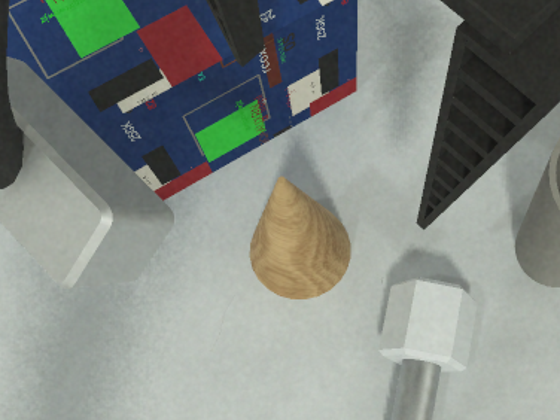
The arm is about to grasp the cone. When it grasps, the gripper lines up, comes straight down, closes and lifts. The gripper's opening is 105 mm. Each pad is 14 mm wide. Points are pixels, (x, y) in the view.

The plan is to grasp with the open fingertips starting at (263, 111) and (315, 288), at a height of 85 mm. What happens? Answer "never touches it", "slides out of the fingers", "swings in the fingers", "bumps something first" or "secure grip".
secure grip
